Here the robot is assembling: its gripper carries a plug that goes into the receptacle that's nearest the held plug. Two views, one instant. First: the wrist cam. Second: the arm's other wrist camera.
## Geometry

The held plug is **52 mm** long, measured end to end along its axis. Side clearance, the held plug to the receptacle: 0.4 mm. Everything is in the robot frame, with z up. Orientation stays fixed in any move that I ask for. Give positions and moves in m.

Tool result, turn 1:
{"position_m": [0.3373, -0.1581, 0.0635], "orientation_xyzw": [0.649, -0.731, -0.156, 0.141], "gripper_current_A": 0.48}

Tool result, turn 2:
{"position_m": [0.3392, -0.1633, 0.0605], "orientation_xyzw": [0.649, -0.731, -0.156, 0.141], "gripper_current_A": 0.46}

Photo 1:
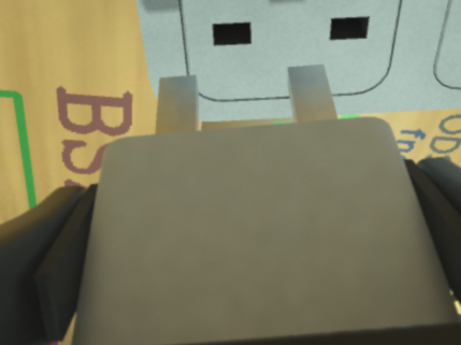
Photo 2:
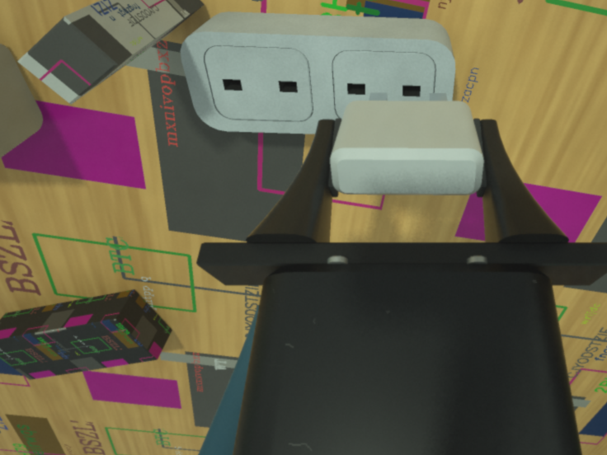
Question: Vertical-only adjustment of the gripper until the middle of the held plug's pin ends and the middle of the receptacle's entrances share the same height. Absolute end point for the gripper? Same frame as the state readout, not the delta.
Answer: [0.3392, -0.1633, 0.0501]
